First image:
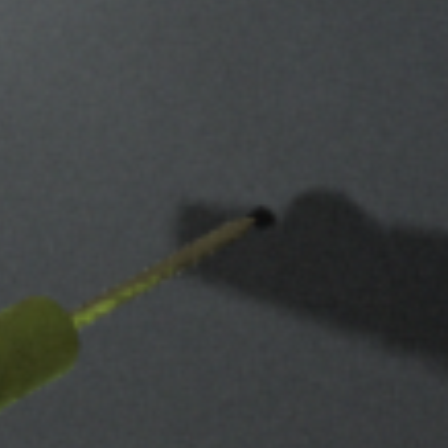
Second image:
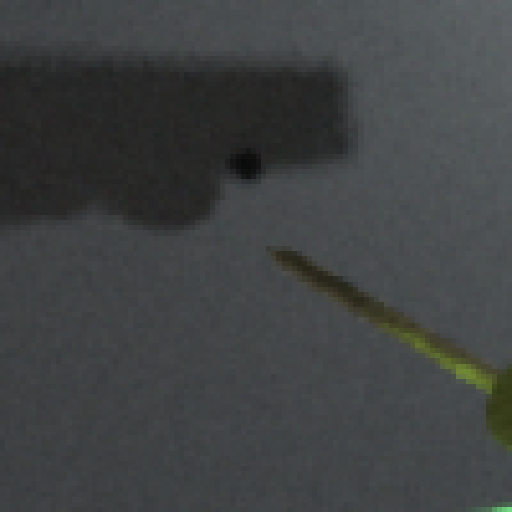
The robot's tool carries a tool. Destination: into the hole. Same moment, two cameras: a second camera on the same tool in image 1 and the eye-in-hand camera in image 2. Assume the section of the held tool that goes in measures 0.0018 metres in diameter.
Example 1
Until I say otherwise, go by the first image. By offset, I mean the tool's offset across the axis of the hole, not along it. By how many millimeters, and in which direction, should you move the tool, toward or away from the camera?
3.4 mm away from the camera

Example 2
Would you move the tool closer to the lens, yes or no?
No

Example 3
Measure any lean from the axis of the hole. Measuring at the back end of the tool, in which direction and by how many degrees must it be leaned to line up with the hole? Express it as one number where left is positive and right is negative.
-25°
